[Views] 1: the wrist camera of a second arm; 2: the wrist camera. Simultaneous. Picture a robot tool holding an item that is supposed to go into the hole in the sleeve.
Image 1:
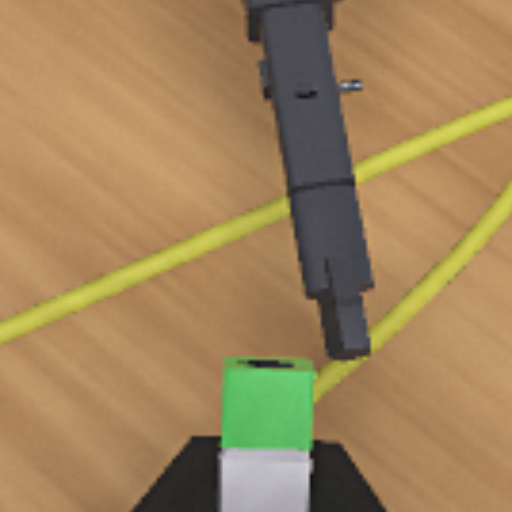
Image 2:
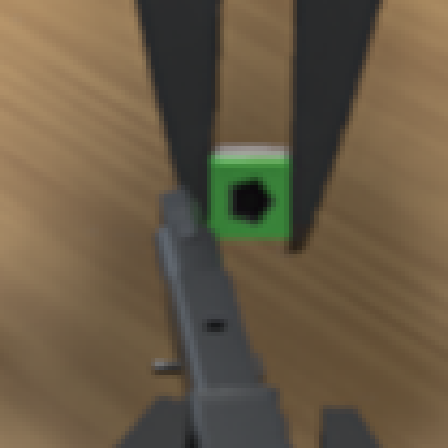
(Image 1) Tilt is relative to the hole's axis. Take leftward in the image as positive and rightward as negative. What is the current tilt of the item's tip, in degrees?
-11°

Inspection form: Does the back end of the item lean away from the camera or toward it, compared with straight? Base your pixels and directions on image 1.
The back end leans 26° away from the camera.

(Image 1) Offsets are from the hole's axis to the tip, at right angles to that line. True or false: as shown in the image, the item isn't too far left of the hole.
True

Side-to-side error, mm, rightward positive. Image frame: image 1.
8.5 mm

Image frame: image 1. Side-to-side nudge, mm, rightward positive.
-8.5 mm
